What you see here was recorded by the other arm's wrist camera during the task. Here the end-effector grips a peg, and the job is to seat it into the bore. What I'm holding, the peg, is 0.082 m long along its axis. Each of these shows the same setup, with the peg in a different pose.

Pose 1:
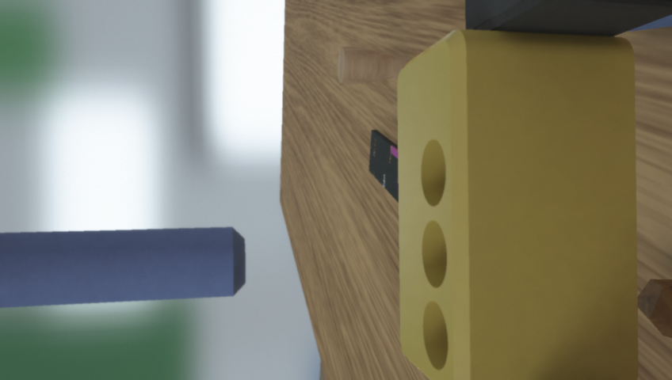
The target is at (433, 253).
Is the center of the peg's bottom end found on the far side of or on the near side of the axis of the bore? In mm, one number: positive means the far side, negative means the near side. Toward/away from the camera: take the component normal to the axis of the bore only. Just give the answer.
0.0
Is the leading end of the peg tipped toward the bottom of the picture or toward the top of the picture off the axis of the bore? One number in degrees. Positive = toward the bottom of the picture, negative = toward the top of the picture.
0
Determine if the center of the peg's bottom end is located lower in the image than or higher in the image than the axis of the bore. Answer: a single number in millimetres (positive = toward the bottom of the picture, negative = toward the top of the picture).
0.0

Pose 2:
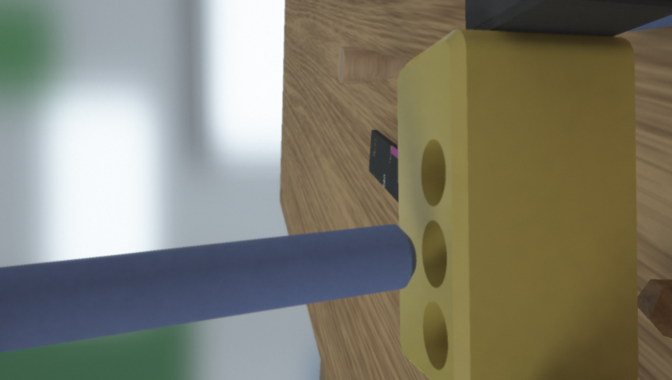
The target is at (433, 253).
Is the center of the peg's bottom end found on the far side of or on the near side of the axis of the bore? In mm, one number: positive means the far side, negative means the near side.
0.1
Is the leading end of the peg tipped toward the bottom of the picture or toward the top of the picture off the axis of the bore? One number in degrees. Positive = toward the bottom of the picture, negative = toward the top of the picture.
-5
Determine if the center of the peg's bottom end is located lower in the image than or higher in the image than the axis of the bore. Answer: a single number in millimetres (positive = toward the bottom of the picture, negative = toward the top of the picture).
0.0

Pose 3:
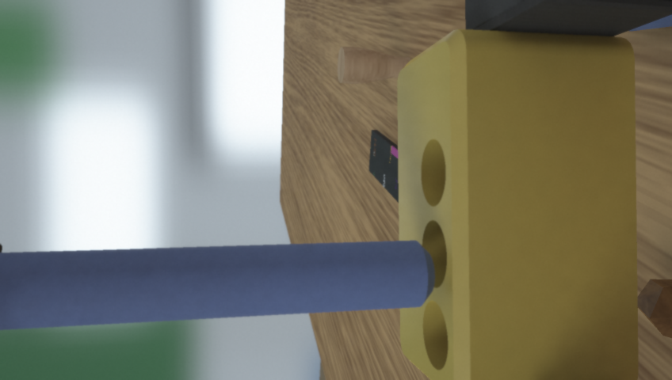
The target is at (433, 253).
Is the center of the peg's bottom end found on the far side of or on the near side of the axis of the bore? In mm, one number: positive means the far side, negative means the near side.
-1.8
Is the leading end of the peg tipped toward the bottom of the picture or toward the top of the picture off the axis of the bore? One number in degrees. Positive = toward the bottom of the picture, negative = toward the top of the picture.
0
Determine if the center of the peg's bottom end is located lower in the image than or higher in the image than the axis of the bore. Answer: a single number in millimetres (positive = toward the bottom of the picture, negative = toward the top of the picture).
2.9

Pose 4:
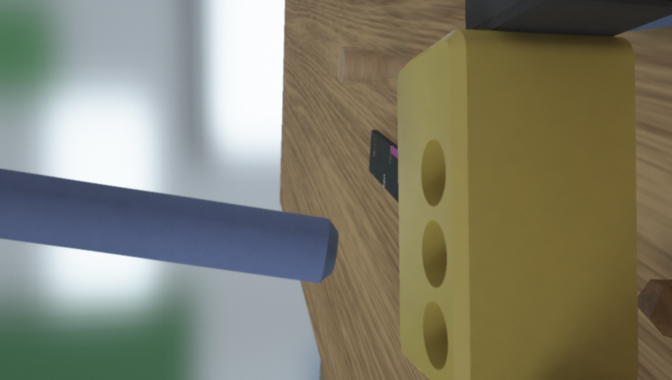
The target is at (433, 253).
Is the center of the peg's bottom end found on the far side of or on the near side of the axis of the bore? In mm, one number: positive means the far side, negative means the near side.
1.9
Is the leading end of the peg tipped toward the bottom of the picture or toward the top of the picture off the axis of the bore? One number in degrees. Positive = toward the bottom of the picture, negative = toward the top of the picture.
10
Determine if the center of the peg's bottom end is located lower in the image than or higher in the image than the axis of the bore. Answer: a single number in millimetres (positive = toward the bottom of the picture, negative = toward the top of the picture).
-0.8

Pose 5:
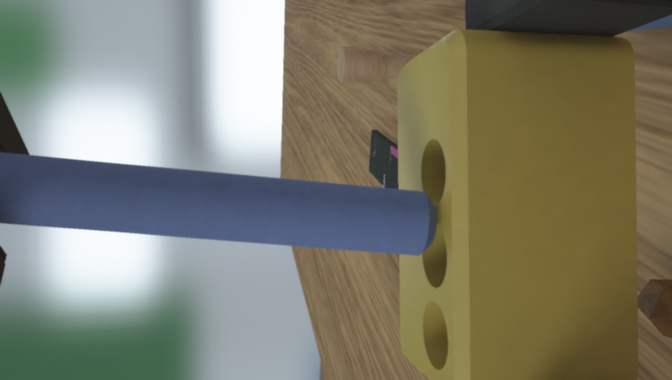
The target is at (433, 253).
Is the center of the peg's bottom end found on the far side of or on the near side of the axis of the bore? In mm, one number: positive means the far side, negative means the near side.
-0.6
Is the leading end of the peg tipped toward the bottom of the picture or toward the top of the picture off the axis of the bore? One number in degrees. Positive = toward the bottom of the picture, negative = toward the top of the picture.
6
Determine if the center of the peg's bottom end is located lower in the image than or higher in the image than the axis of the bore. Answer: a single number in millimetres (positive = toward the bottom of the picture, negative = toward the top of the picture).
-4.7

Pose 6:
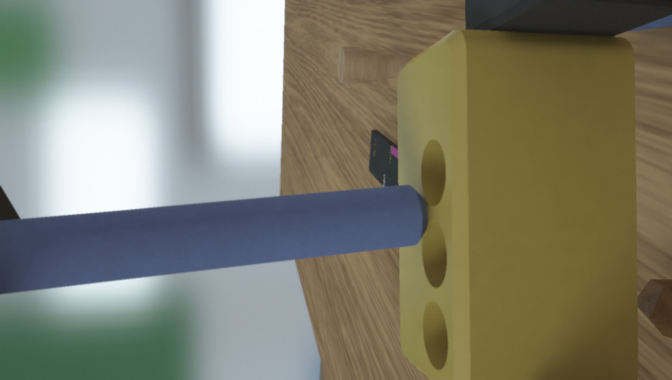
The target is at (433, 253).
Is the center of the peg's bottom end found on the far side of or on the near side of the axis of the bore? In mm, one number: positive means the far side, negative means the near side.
4.4
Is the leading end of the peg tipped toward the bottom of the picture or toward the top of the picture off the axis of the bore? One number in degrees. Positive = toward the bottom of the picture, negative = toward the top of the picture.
-4
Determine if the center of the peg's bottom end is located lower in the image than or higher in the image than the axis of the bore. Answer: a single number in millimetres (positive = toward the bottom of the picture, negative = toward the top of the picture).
-6.5

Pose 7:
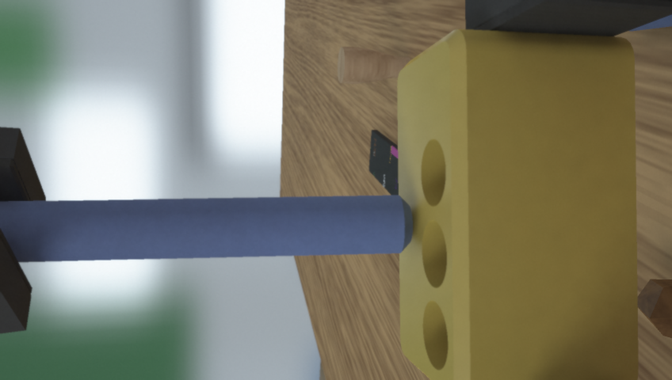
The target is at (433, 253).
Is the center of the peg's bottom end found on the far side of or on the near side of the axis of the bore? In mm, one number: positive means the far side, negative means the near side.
9.3
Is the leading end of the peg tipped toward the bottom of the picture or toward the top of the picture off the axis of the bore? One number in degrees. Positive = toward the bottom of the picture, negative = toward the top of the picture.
1
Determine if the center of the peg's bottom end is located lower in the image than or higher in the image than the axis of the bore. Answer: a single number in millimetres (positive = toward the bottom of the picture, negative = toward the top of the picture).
-5.1

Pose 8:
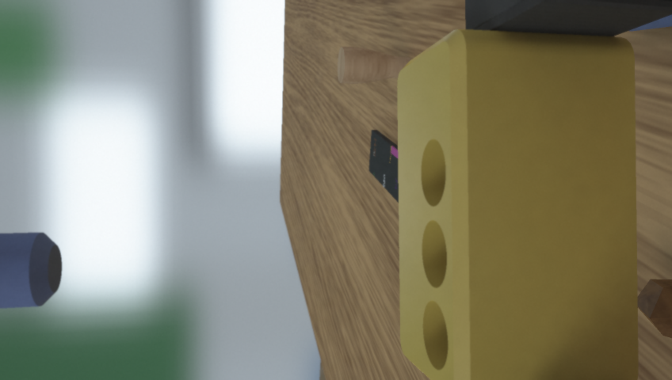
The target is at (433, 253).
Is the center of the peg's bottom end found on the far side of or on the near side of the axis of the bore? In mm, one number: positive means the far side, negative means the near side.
0.0
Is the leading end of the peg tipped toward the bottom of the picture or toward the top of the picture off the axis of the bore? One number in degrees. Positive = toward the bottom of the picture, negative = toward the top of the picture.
0
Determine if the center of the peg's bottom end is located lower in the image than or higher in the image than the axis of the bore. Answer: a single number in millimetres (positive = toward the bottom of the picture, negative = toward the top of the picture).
0.1
